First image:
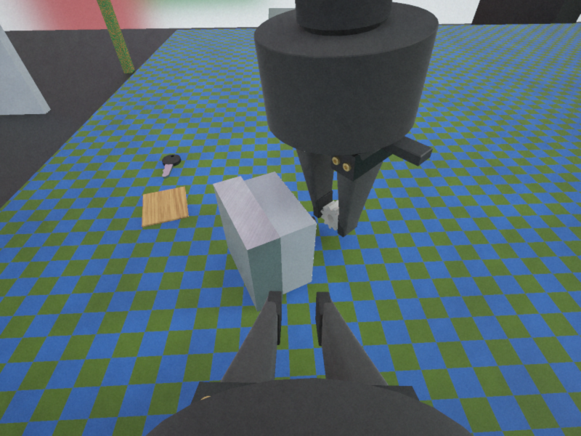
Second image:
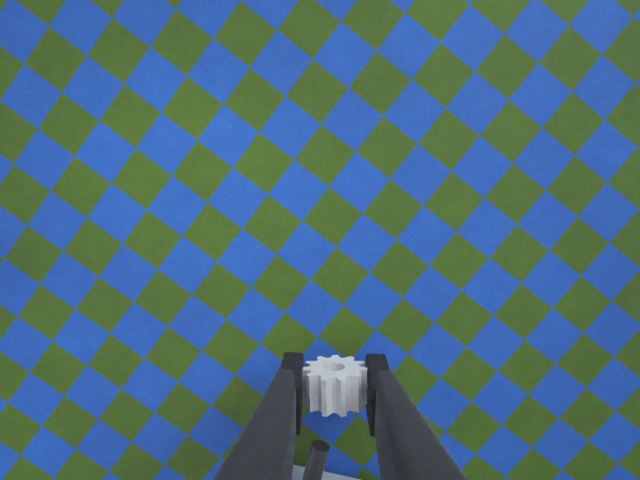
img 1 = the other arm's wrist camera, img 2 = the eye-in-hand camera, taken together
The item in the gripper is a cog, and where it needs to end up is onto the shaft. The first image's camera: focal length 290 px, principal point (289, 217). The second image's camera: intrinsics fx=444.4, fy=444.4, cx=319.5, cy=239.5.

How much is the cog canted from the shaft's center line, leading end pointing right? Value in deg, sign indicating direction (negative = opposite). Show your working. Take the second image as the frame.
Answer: Leading end at (335, 400)
10 mm back along its center line: (334, 371)
If it were straight, that would be at (342, 372)
The difference has a component of 8.1 px left
At about 3.13 px/mm, that's 8.1 / 3.13 = 2.6 mm
Its tail end leans asin(2.6 / 10) = 15° that way, so its leading end points right
Answer: 15
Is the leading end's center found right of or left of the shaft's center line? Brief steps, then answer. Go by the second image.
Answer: Leading end at (335, 400), shaft at (320, 445)
Gap along the axis ≈ 14.1 mm
Pushed straight on, it lands at (324, 440)
Its miss has a component of 3.0 px right
Scale that way ≈ 3.1 px/mm
Offset = 3.0 / 3.1 = 1.0 mm
Answer: right
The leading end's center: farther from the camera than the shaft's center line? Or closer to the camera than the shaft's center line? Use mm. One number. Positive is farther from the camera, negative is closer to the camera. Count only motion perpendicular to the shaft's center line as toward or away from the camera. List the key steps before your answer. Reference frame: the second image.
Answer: The second image: leading end at (335, 400), shaft at (320, 445)
The first image: leading end at (330, 218), shaft at (314, 219)
Let g be the gap along the axis, d the offset away from the second image's camera, and s the offset to the right in the second image
s ≈ 1.0 mm
In the second image it looks 14.0 mm out along the axis: 0.85 g + 0.52 d = 14.0
In the first image it looks 12.3 mm out along the axis: 0.92 g - 0.26 d + 0.3 s = 12.3
Solving: g = 14.1 mm, d = 3.8 mm
Answer: 3.8
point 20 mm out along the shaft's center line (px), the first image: (336, 211)
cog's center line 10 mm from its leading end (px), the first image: (338, 212)
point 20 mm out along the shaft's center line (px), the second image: (335, 388)
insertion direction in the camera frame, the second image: [-0.23, 0.96, 0.13]
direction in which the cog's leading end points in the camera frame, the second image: [0.02, 0.99, 0.11]
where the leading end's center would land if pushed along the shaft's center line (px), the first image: (314, 224)
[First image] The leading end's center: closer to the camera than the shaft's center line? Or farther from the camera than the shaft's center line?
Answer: farther
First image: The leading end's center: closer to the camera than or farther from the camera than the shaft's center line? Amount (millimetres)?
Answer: farther, 1.7 mm
